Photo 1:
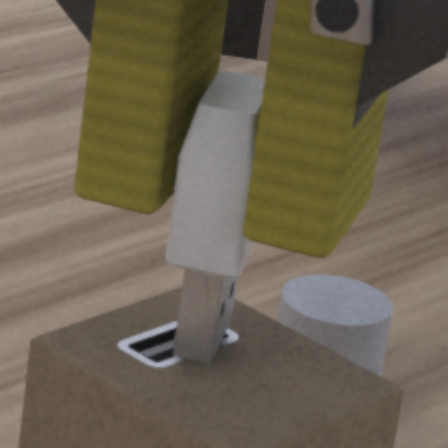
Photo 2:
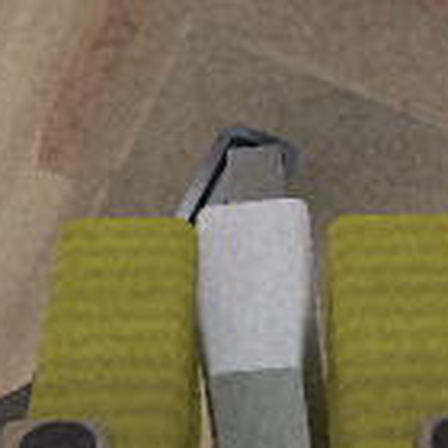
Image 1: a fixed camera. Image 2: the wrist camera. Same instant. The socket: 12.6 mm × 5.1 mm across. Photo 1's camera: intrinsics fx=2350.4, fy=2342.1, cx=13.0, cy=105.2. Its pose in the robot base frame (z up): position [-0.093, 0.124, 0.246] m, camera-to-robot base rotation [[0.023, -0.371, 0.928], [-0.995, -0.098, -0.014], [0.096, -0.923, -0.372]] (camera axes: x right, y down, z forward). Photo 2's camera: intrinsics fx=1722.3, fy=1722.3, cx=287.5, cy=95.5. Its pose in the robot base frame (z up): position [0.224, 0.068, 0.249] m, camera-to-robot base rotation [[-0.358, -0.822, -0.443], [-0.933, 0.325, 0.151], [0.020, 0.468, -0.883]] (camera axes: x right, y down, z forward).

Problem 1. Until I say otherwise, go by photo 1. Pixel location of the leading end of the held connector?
(202, 339)
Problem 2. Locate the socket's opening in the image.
(178, 341)
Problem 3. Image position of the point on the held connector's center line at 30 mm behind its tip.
(235, 101)
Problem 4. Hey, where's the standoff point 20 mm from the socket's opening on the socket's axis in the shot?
(200, 185)
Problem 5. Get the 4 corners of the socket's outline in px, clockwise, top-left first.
(125, 345), (199, 319), (230, 336), (156, 363)
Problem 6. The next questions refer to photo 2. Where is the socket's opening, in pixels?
(229, 201)
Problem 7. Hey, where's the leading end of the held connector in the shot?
(261, 205)
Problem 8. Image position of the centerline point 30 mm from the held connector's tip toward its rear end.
(263, 427)
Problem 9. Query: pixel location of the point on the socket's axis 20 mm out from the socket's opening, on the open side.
(227, 337)
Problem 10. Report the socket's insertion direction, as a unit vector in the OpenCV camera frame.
[-0.02, -0.47, 0.88]
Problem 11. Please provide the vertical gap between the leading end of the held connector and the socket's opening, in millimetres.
1.0 mm
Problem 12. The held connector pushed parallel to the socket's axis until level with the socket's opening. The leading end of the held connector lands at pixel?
(261, 199)
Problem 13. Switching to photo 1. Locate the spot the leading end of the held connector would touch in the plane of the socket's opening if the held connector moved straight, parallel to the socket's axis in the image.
(200, 346)
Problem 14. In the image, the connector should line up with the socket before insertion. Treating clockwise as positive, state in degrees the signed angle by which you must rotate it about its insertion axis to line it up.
+31°
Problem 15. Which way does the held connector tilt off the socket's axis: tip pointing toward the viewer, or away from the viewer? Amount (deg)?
0°
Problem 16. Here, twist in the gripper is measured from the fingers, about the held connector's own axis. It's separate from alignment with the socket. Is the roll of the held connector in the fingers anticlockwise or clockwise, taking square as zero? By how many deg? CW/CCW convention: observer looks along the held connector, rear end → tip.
Anticlockwise, 6°
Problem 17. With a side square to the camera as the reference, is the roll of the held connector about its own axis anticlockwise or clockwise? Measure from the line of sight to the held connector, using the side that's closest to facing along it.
Clockwise
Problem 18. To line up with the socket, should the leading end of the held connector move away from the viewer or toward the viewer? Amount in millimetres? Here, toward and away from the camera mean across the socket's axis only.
Away, 0.5 mm
